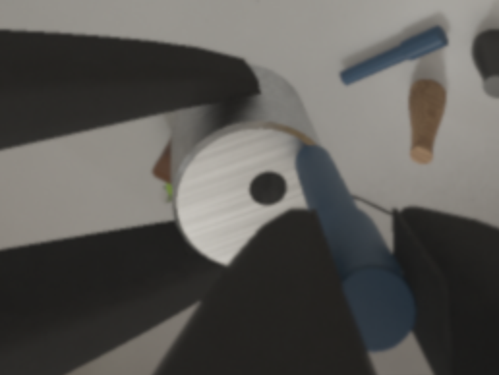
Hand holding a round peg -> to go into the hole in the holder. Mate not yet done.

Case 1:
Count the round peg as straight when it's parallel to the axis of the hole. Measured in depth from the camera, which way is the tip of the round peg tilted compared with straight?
Away from the camera

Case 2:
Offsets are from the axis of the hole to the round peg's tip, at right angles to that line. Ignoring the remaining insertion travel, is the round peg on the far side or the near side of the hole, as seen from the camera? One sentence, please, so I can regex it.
It is on the near side.

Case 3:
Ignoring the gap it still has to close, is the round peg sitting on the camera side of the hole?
Yes

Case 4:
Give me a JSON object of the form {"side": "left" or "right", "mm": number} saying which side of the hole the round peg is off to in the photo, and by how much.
{"side": "right", "mm": 14}

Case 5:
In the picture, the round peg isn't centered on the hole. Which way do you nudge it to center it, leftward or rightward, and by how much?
Leftward, 14 mm

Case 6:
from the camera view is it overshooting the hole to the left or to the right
to the right
